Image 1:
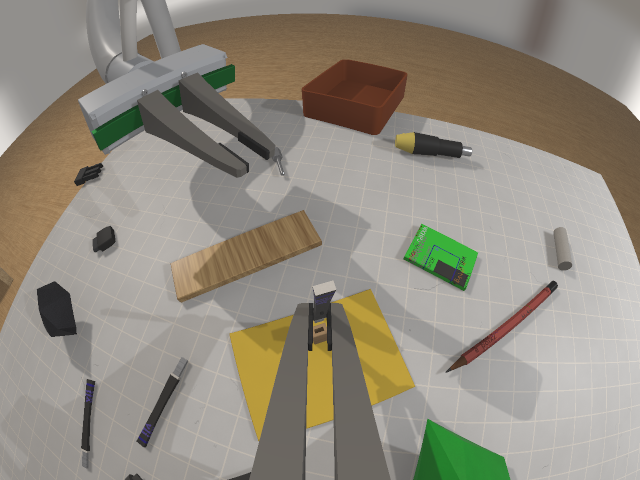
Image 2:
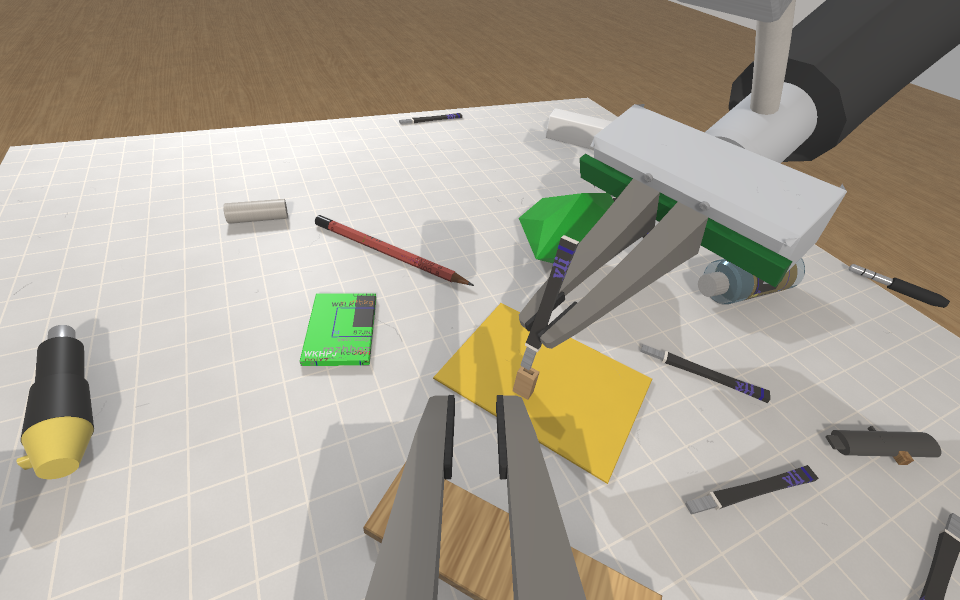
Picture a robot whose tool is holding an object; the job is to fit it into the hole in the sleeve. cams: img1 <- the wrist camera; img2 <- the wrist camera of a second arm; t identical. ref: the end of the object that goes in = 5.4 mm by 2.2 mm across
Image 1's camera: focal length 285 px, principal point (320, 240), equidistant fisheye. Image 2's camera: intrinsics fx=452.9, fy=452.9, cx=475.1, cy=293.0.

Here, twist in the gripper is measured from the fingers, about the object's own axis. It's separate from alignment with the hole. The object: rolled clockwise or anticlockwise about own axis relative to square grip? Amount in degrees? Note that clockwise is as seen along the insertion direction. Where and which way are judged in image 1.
Unclear from this view: probably between 2° anticlockwise and 31° anticlockwise. I'd look again from closer, or from another side.

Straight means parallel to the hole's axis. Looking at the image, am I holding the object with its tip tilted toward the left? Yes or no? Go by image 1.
Yes

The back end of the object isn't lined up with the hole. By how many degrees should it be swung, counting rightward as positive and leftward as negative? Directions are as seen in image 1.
-2°

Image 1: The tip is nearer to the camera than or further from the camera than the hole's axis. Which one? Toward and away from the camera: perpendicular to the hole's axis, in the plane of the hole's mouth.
further

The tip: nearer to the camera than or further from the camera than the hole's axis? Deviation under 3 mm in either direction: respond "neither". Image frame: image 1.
further

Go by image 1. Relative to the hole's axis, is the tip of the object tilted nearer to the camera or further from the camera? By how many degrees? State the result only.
further, 10°

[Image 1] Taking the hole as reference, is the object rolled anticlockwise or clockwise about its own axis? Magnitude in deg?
Unclear from this view: somewhere between 27° clockwise and 2° anticlockwise. A closer look or another angle would help.

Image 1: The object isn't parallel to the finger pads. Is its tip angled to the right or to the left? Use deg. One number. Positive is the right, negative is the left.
-2

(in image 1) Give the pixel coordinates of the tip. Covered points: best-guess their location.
(318, 320)

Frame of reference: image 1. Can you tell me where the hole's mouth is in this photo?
(319, 330)

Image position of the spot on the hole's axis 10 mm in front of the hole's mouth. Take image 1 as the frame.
(318, 325)

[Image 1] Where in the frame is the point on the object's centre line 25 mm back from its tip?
(319, 313)

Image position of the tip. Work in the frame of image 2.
(525, 366)

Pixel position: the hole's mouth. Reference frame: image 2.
(528, 371)

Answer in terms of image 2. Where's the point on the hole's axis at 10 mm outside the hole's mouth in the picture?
(531, 359)

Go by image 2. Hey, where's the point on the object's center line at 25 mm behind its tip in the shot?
(538, 331)

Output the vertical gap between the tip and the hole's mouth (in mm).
7.0 mm

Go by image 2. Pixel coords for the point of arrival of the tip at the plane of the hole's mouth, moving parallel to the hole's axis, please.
(523, 374)

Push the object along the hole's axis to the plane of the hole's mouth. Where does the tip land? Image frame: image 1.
(318, 323)

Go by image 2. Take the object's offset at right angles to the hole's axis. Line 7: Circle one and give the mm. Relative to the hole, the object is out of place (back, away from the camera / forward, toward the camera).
Forward, toward the camera, 3.5 mm

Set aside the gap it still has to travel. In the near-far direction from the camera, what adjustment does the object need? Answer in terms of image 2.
Move it farther from the camera.
